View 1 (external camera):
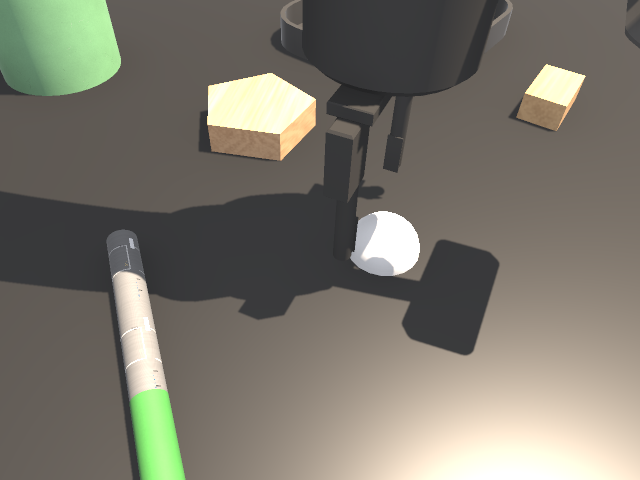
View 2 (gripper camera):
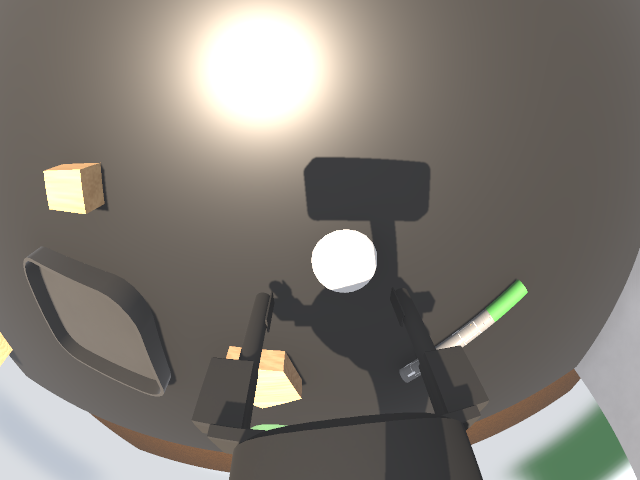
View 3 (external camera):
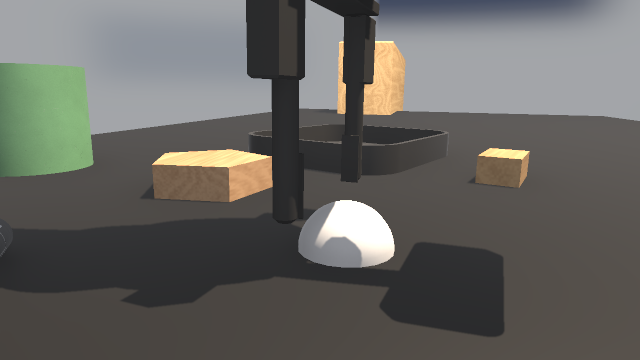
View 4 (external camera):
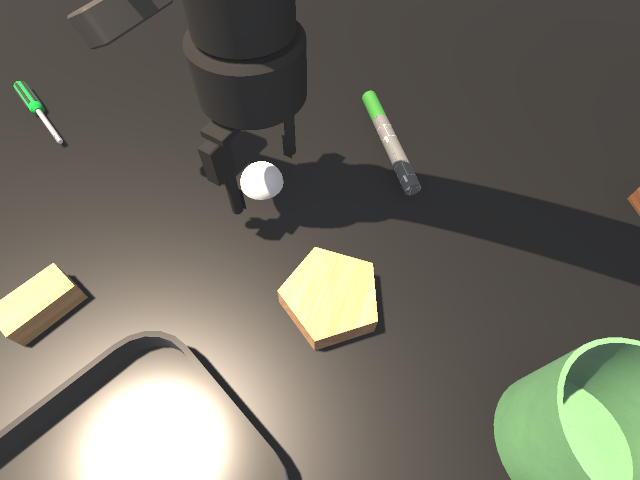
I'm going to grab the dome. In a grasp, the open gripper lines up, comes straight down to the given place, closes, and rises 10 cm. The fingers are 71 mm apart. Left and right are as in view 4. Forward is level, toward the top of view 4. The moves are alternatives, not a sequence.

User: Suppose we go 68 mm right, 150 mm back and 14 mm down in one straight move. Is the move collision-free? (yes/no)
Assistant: no

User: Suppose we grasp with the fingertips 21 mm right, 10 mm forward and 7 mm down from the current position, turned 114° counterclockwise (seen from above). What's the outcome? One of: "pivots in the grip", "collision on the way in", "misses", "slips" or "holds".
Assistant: collision on the way in

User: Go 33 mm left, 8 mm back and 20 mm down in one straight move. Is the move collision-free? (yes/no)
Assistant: no

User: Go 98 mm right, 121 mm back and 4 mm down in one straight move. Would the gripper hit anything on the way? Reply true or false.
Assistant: true
